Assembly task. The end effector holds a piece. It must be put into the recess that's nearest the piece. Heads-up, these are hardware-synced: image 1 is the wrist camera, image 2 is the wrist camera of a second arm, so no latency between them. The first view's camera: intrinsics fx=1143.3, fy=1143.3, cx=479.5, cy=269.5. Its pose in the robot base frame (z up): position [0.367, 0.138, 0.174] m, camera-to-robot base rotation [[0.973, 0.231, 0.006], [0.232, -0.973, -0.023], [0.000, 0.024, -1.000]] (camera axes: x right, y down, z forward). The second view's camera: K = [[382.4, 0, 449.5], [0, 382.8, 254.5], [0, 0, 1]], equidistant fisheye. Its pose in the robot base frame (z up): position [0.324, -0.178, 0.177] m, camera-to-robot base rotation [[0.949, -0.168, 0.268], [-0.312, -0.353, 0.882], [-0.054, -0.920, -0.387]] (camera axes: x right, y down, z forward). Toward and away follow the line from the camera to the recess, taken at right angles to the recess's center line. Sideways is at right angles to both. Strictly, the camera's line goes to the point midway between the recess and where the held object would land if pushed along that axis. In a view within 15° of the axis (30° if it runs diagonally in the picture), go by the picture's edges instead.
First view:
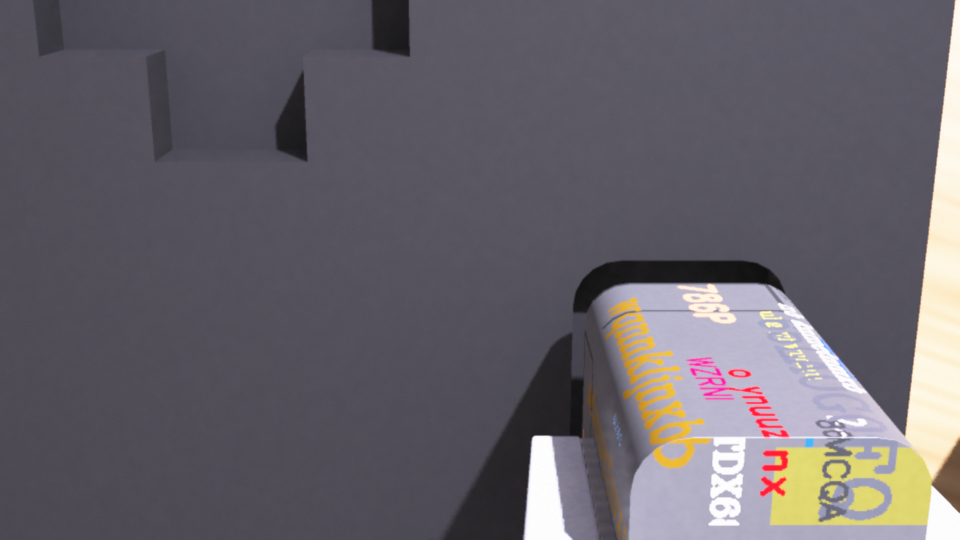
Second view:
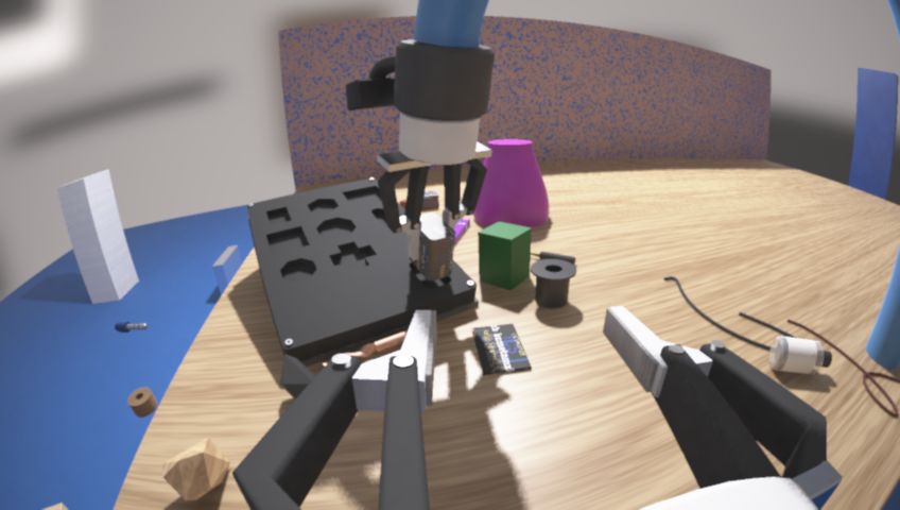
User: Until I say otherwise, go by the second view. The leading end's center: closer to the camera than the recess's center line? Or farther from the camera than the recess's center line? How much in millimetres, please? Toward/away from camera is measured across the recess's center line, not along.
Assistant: 0 mm
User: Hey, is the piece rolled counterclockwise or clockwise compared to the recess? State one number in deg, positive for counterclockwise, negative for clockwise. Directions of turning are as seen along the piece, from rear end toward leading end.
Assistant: 0
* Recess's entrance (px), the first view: [673, 416]
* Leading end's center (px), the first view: [683, 439]
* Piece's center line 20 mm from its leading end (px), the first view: [717, 522]
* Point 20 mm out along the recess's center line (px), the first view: [703, 490]
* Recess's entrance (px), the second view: [429, 272]
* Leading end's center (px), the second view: [430, 265]
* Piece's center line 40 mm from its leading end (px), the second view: [432, 227]
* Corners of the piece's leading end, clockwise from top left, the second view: [407, 257], [431, 250], [453, 274], [428, 282]
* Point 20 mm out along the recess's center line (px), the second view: [431, 254]
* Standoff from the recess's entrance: 7 mm
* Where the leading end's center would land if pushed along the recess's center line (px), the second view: [429, 272]
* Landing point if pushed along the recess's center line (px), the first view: [674, 414]
